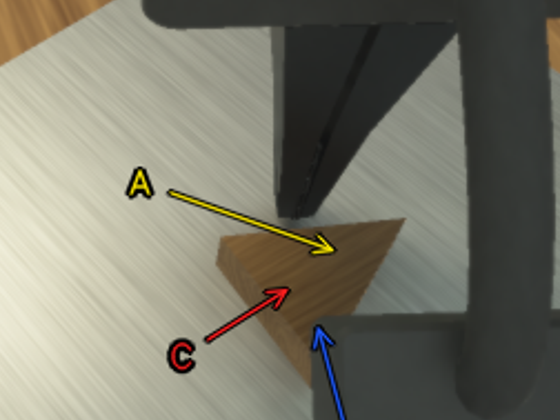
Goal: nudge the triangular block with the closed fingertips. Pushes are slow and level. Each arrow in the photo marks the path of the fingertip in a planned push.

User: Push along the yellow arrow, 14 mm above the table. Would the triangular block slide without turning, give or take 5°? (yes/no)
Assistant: no
